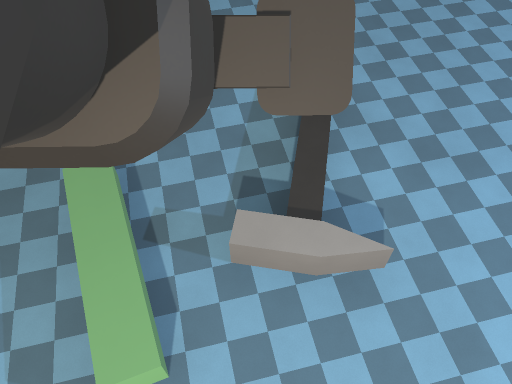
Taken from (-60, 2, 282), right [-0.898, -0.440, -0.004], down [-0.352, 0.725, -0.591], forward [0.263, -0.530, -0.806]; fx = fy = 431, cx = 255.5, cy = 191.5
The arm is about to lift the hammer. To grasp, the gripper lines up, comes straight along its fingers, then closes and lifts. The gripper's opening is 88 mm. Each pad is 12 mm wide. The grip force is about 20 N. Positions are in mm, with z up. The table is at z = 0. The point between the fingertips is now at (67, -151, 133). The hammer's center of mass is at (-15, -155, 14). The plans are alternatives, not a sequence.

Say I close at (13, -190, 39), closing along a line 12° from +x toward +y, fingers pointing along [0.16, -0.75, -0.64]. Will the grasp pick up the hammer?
No

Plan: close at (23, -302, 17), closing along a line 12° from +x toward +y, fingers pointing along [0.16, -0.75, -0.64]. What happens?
It swings in the fingers, since they grip too far from its center of mass.
